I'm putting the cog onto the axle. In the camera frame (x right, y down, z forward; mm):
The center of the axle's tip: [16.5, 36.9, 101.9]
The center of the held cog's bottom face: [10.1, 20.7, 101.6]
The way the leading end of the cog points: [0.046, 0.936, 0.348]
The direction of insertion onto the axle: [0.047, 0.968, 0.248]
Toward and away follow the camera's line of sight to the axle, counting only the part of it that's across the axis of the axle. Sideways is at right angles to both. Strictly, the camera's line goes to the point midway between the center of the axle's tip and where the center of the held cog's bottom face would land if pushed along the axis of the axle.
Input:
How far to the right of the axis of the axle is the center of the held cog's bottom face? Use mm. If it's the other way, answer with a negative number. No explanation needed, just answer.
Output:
-6.1

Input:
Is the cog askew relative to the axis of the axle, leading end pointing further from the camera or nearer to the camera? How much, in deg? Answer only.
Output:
Further, 6 degrees

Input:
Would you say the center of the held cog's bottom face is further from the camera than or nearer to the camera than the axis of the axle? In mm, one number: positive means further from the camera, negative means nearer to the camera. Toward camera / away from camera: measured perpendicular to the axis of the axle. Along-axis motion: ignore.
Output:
3.1

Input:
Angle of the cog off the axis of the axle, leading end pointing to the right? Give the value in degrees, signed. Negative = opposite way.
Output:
-1
